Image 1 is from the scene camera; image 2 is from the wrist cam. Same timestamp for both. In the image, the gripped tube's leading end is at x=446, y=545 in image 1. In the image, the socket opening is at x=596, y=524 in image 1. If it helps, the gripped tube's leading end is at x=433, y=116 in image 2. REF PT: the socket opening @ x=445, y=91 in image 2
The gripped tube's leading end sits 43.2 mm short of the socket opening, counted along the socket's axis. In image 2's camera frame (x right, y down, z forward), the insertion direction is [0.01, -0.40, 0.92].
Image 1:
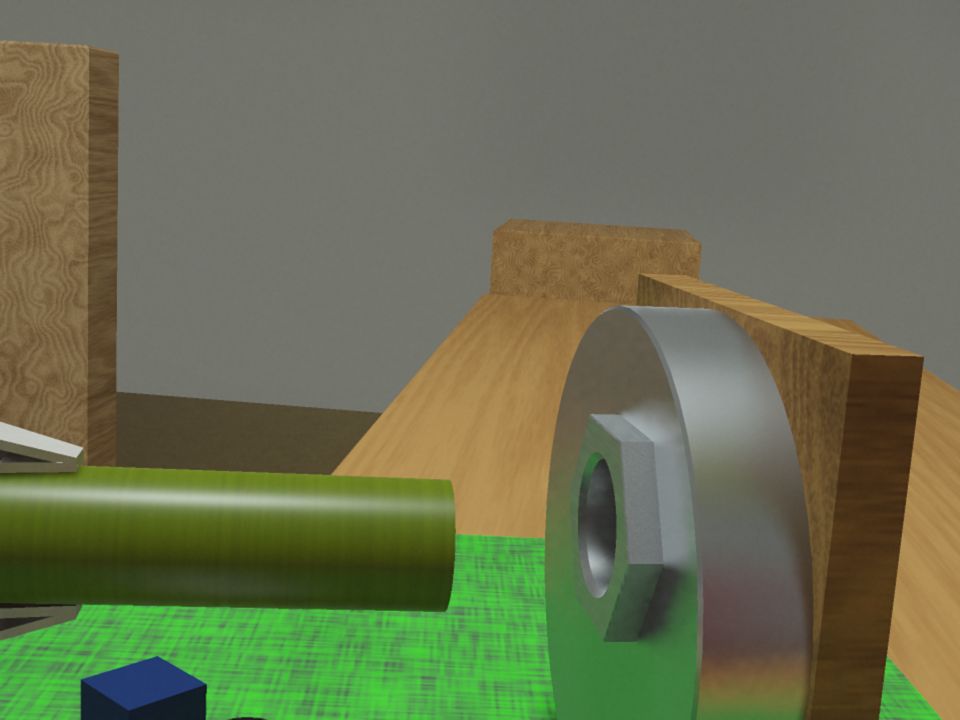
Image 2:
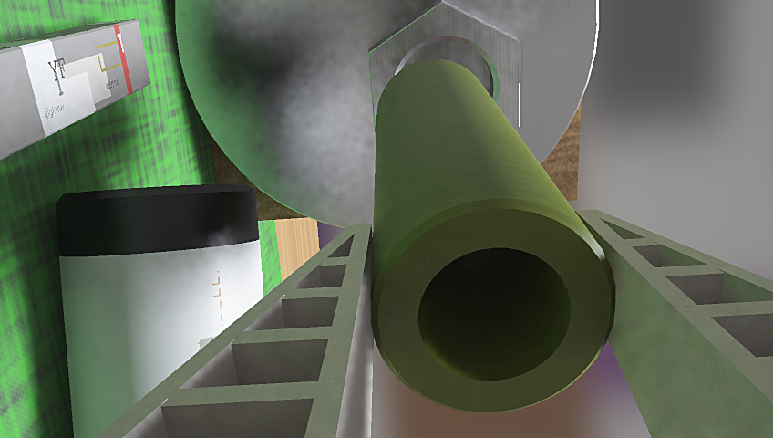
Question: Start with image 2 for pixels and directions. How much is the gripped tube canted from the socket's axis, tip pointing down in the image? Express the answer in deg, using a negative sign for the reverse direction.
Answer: +1
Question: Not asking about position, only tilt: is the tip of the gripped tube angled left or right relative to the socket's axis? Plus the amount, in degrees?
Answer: 1° left
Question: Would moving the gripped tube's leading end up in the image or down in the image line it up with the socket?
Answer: down
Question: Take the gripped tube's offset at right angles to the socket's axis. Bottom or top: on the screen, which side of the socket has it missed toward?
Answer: top
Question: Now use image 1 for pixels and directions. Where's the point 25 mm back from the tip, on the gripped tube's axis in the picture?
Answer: x=358, y=542
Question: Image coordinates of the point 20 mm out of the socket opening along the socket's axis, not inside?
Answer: x=528, y=524
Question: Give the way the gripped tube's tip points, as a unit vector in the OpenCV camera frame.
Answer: [0.99, 0.05, 0.15]
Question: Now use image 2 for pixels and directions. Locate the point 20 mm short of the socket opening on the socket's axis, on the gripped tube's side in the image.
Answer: x=449, y=103
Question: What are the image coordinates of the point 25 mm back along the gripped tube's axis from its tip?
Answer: x=439, y=137
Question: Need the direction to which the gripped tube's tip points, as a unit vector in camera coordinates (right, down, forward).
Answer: [-0.01, -0.38, 0.93]
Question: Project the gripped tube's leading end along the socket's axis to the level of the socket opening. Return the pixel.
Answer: x=427, y=87
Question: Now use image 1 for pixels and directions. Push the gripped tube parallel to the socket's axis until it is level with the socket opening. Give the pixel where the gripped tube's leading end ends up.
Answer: x=592, y=545
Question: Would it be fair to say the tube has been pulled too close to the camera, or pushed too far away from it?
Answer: pushed
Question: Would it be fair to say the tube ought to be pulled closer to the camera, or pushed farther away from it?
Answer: pulled
